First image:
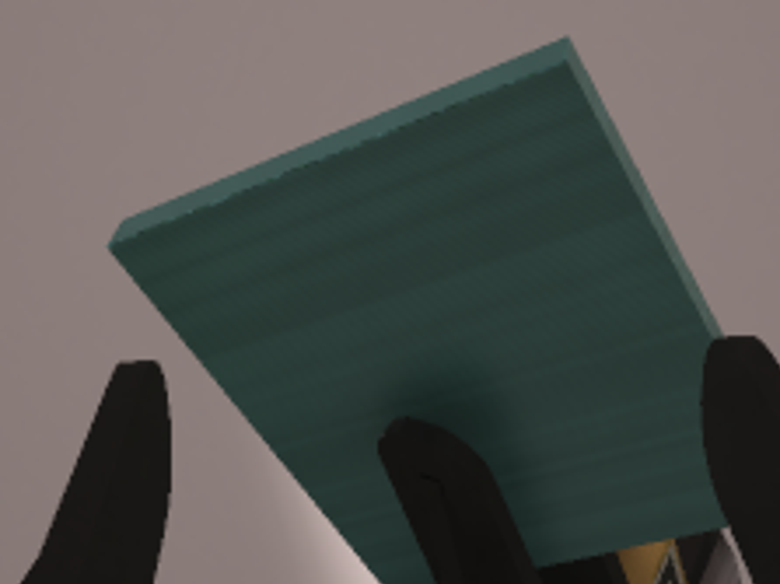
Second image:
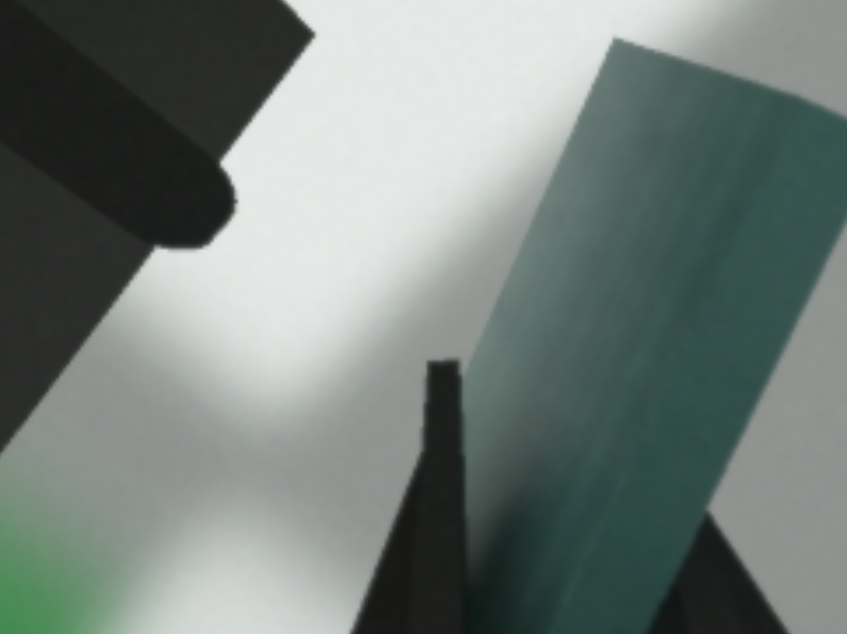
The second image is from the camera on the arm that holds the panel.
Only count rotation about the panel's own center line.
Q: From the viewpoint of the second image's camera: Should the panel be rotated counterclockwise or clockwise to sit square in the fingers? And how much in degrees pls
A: 25.2° counterclockwise
